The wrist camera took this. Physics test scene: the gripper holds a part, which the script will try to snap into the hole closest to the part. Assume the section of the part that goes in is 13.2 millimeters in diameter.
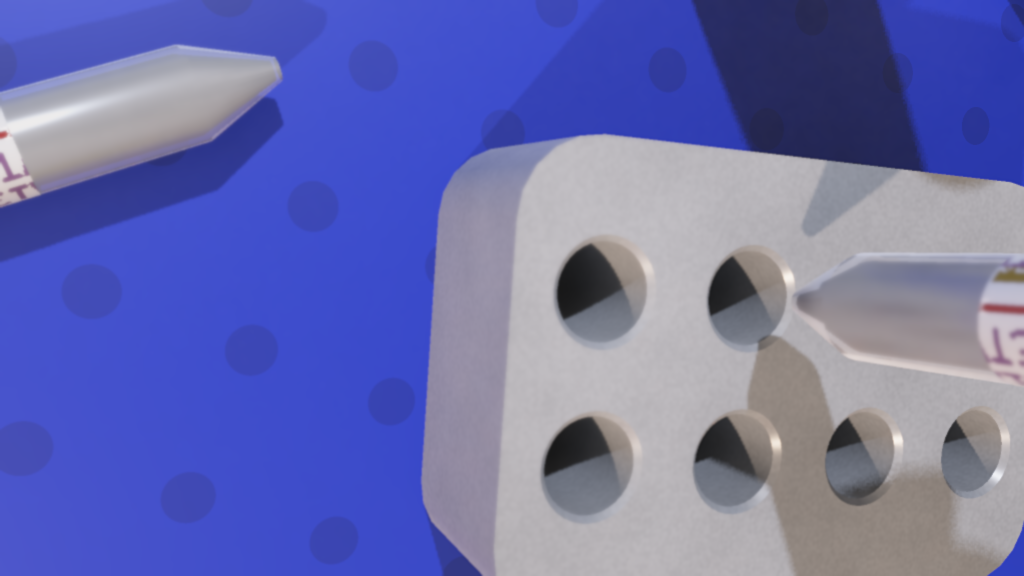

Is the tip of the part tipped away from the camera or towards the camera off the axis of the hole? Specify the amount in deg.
1° away

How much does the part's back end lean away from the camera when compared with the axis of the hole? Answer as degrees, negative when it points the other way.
-1

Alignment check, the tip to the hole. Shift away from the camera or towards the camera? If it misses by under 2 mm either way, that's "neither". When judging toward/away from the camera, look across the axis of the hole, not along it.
neither

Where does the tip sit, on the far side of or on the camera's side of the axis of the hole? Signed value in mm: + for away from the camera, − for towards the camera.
1

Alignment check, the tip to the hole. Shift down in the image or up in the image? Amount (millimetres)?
1 mm down

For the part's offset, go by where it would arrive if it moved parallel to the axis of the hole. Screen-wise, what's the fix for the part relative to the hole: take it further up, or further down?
Take it further down on the screen.
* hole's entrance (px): (752, 298)
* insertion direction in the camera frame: [-0.38, -0.08, 0.92]
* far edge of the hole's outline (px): (790, 304)
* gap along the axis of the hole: 10 mm
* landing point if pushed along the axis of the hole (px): (756, 295)
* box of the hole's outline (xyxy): [711, 251, 790, 346]
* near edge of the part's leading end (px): (791, 300)

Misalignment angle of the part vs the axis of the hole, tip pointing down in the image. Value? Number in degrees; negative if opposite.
2

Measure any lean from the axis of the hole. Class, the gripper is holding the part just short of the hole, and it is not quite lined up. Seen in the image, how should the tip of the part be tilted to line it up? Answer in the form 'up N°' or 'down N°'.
up 2°
